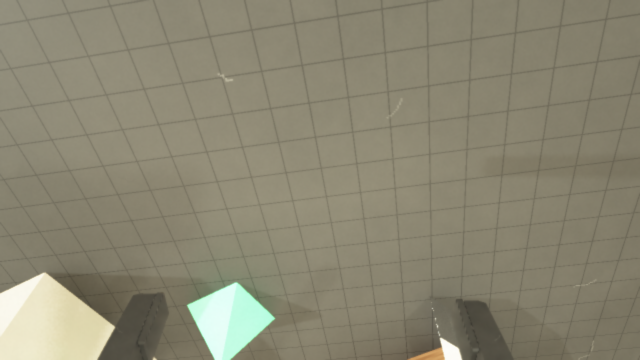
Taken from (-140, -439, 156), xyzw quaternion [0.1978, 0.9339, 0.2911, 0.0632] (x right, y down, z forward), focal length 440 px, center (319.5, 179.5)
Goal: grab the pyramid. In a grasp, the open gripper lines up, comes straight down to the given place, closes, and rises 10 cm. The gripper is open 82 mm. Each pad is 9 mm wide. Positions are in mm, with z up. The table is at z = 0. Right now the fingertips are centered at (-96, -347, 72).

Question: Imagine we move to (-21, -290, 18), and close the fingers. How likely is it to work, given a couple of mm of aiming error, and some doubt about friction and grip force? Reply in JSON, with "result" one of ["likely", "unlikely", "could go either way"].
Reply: {"result": "unlikely"}

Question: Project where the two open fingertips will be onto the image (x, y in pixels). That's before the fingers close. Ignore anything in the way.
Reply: (141, 327) and (306, 330)

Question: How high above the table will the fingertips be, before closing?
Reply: 18 mm
